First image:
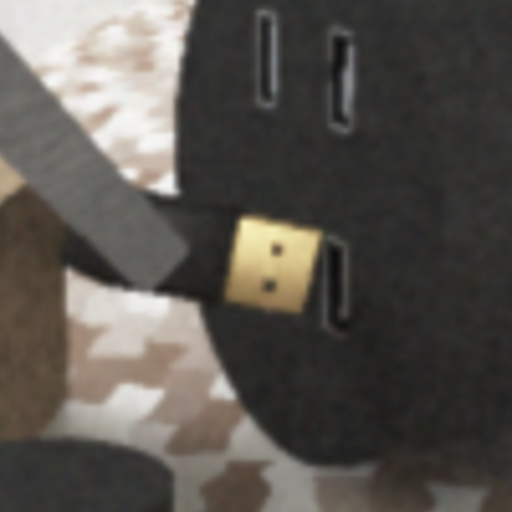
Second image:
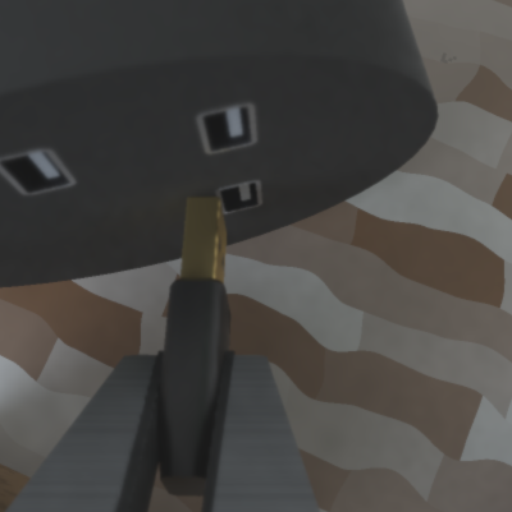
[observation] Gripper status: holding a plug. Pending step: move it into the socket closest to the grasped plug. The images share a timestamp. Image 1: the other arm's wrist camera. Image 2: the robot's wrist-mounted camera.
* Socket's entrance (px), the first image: (336, 286)
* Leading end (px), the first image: (307, 270)
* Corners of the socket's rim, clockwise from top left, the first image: (328, 239), (346, 247), (344, 334), (326, 325)
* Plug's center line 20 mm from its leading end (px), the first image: (172, 246)
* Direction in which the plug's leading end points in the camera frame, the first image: [0.95, 0.16, 0.28]
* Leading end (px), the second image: (207, 215)
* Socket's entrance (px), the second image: (239, 197)
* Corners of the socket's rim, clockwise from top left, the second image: (219, 189), (256, 181), (258, 204), (225, 212)
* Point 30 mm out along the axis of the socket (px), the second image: (289, 416)
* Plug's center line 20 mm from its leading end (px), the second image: (197, 358)
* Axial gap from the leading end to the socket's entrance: 0.0019 m
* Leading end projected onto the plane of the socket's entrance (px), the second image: (205, 203)
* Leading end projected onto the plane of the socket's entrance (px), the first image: (319, 268)

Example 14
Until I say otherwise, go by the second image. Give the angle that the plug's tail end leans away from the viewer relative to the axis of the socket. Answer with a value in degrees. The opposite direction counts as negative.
-13

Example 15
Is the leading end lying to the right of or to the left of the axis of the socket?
Left

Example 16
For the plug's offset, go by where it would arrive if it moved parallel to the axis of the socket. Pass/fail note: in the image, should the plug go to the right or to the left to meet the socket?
To the right

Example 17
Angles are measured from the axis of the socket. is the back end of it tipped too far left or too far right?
left

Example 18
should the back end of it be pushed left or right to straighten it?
right

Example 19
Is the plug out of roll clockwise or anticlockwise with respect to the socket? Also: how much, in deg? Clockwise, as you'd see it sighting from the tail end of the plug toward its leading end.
0 degrees

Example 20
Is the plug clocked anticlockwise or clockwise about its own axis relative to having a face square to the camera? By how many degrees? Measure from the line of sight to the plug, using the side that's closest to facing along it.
Anticlockwise, 7 degrees

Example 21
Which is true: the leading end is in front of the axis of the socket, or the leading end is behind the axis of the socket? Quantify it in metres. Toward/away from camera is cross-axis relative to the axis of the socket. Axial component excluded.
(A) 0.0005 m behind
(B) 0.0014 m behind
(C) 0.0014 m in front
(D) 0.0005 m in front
C
